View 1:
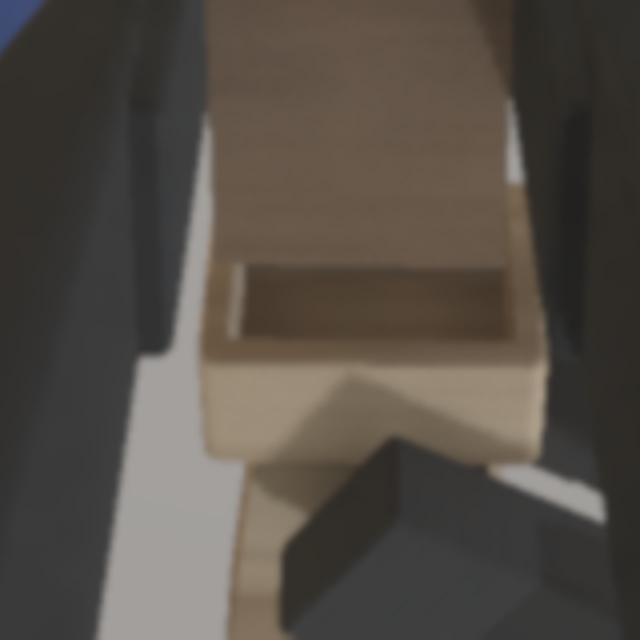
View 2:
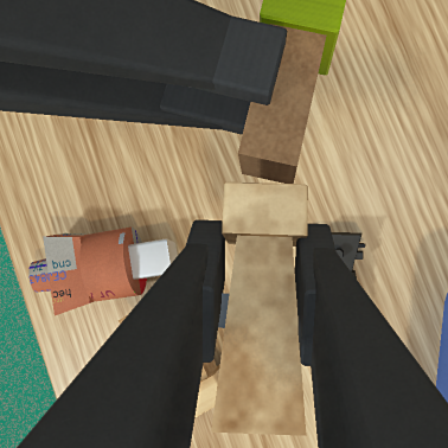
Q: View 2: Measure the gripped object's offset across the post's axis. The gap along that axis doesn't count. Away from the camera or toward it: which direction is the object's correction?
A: Away from the camera.

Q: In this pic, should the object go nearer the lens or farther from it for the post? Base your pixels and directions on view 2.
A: Farther

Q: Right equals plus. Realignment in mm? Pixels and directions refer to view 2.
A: -1 mm

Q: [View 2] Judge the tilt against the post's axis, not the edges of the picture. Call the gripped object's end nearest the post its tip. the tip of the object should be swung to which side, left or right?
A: right

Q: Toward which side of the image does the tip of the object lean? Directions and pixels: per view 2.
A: Left
